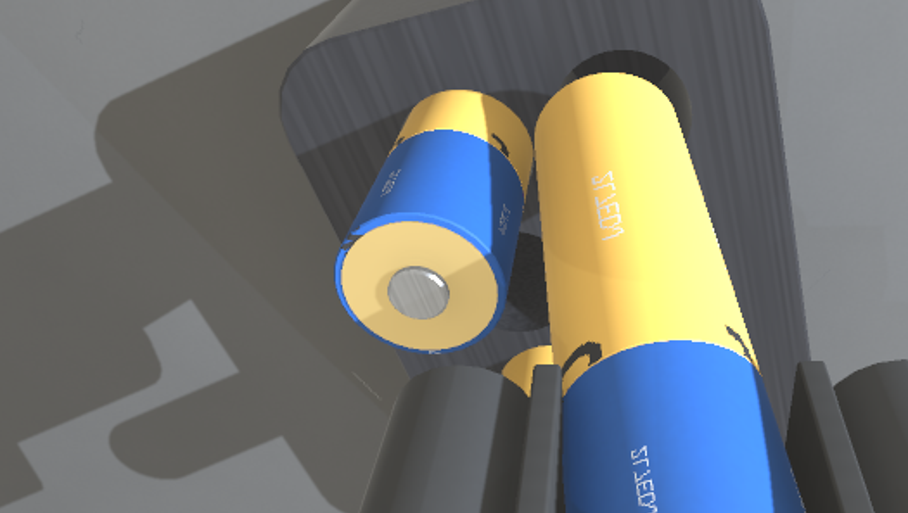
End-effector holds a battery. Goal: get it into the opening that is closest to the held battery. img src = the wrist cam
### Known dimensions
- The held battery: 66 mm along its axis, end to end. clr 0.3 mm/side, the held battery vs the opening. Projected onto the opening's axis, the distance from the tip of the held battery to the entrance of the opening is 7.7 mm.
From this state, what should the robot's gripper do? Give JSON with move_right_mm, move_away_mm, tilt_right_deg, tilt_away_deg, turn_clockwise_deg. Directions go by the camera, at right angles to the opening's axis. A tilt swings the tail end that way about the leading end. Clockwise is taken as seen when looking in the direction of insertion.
{"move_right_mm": 2.0, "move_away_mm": 0.8, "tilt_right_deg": -7, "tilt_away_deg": -9, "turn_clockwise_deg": 0}
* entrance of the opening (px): (622, 119)
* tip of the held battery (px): (606, 137)
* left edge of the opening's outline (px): (552, 119)
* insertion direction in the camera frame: [0.02, -0.59, 0.81]
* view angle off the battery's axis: 33 deg
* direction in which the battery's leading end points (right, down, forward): [-0.10, -0.70, 0.71]
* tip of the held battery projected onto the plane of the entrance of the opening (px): (606, 113)
